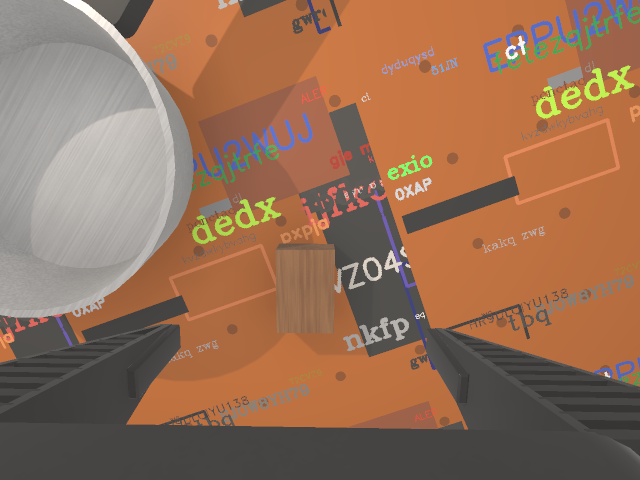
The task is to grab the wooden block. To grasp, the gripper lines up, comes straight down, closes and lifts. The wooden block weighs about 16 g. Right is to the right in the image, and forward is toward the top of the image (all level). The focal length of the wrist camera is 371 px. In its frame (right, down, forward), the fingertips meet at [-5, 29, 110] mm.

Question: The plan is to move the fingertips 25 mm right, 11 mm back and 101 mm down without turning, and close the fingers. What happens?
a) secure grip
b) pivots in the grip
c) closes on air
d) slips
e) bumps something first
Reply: e

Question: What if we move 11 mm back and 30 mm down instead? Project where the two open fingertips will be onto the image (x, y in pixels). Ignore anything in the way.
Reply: [211, 329] and [402, 332]
